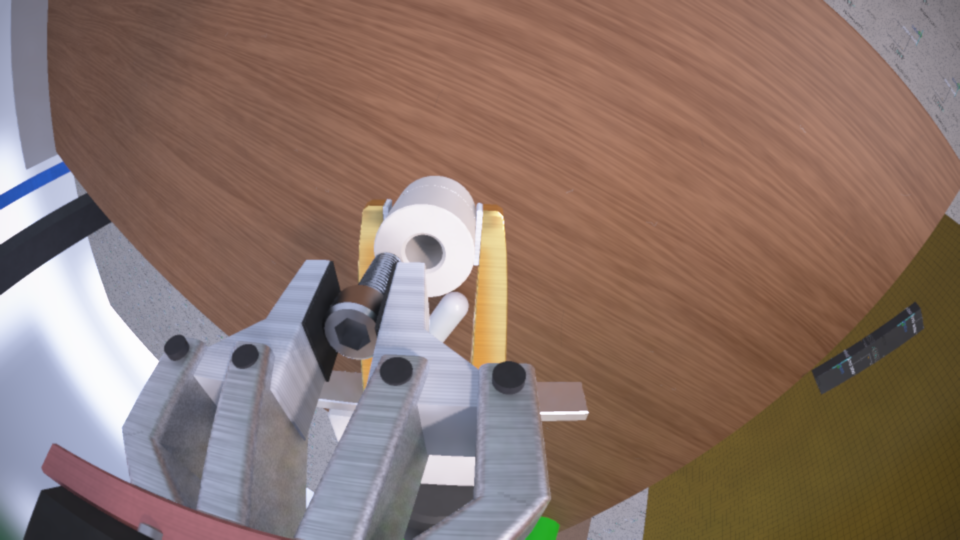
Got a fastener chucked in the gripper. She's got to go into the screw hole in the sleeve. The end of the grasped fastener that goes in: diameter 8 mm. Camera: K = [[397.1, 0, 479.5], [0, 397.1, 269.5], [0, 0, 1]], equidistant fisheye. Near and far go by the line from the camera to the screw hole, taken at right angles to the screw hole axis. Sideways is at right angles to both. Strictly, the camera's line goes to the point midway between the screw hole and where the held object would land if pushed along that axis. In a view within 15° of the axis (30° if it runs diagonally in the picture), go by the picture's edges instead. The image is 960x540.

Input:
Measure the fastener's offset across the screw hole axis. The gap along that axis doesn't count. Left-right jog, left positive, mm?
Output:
-7.0 mm

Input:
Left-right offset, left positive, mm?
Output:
7.0 mm

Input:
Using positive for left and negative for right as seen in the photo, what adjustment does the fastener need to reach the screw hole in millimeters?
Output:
-7.0 mm

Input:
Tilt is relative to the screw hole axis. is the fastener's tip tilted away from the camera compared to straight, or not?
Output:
yes

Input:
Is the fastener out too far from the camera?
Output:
Yes

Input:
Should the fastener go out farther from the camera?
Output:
No

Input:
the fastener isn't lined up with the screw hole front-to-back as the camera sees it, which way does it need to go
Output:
forward, toward the camera
